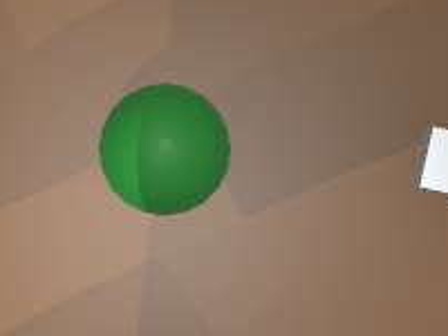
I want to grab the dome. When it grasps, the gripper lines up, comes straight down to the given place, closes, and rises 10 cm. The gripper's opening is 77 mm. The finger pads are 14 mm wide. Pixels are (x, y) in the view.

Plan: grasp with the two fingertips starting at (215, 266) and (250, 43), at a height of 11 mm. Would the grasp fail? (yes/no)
yes
